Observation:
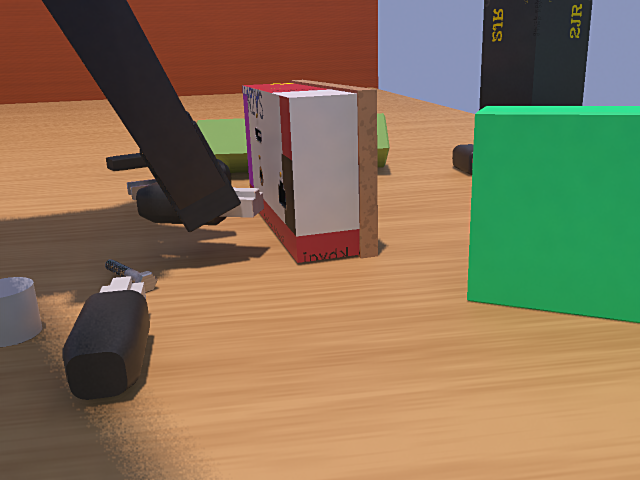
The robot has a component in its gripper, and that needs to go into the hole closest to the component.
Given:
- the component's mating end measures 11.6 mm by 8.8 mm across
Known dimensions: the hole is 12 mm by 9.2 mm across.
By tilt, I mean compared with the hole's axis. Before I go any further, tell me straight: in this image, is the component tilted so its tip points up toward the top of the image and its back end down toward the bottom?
No

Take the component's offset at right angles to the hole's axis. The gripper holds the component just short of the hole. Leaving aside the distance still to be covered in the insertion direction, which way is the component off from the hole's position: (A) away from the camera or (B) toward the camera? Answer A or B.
B

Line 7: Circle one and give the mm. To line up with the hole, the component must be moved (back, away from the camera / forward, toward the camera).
Back, away from the camera, 3.9 mm

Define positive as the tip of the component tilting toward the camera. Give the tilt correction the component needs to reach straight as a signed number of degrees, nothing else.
-30

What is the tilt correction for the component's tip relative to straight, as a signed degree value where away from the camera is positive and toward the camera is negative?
+30°

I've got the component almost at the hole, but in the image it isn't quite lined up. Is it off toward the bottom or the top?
bottom

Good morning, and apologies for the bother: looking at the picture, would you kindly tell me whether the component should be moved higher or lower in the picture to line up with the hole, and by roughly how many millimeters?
Higher, by 2.0 mm

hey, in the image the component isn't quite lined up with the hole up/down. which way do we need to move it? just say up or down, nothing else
up
